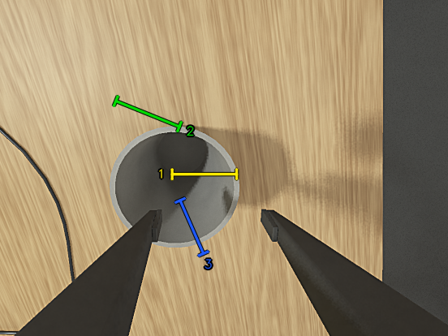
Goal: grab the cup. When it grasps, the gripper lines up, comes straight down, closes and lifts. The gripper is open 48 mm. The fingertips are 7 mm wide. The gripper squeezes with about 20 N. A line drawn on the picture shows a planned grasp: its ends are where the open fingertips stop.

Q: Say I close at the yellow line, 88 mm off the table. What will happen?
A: It's held firmly, and lifts cleanly.
